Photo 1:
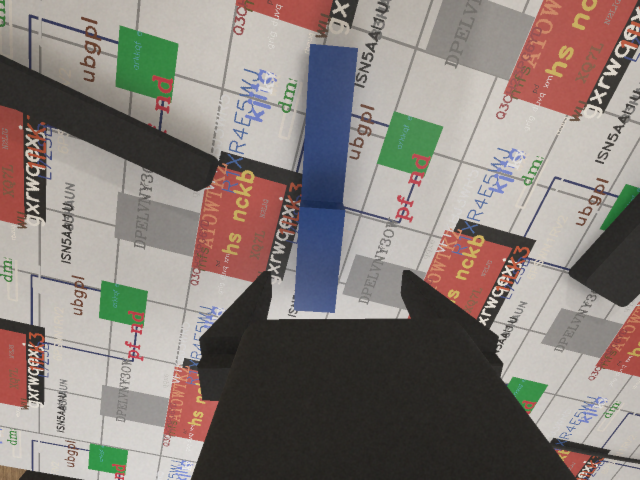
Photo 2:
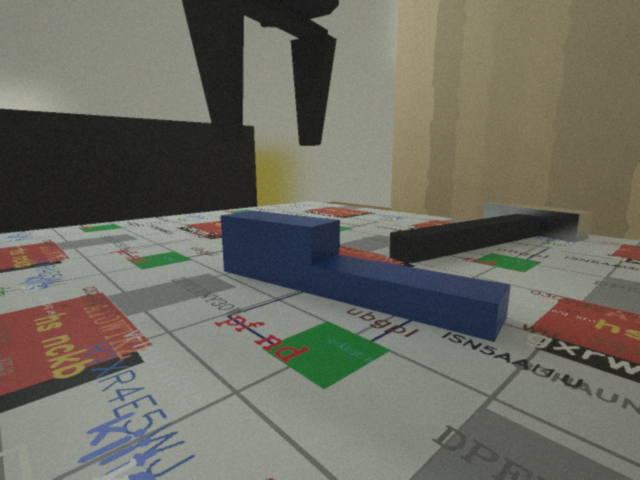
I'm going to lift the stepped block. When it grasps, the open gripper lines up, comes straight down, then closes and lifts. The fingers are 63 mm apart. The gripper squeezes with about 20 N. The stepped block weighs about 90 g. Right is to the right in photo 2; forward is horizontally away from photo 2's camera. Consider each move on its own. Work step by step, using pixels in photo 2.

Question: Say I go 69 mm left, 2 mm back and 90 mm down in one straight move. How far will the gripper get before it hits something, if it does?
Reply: Path of the gripper's tip: [275, 143] to [158, 306]
Height above the table: 76 mm to -14 mm
After 52 mm, a finger hits the stepped block at [250, 213].
Answer: About 52 mm

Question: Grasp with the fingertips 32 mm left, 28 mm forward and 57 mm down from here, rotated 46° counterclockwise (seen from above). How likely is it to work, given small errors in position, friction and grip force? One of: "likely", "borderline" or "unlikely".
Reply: Open fingertips: [231, 229] and [233, 250]
Their height above the table: 19 mm
Way in: clear.
The fingers overlap it by 16 mm from their tips.
They only catch its edge, so the first finger pushes it aside.
Answer: unlikely
